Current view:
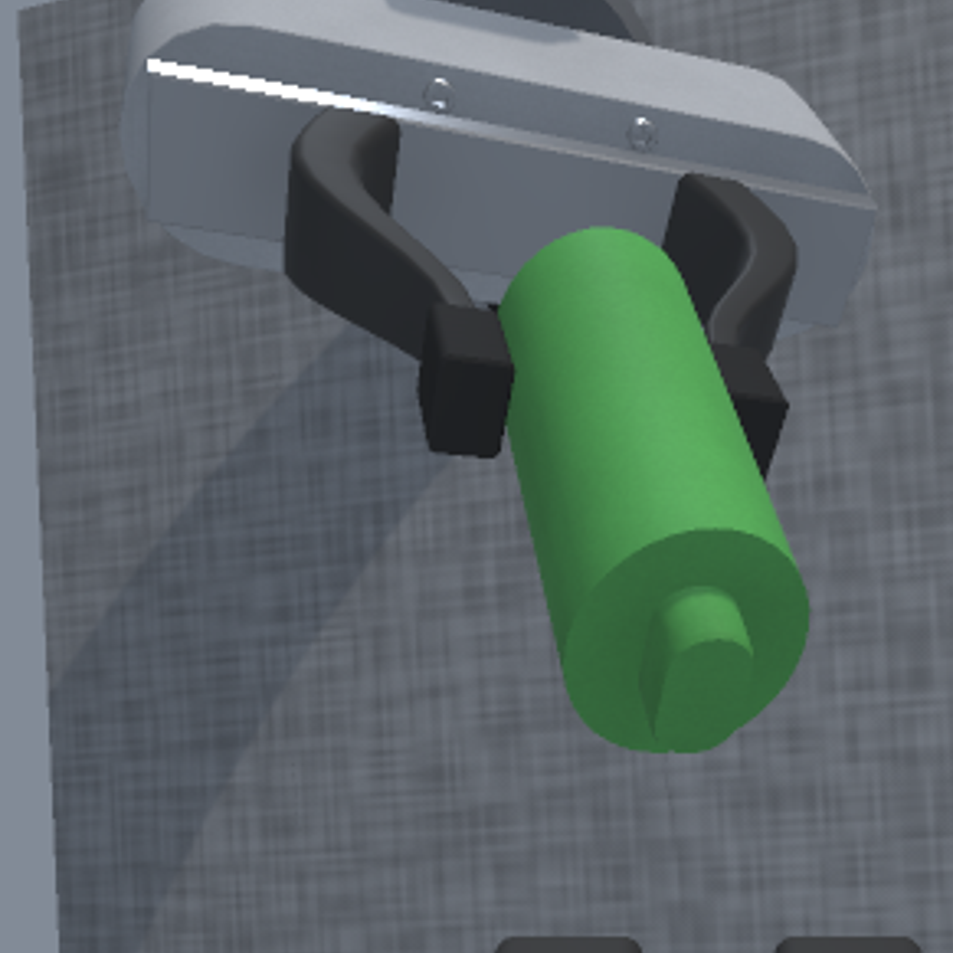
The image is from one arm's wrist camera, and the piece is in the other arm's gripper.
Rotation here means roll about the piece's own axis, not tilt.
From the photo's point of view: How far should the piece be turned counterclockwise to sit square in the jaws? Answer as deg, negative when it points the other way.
-6
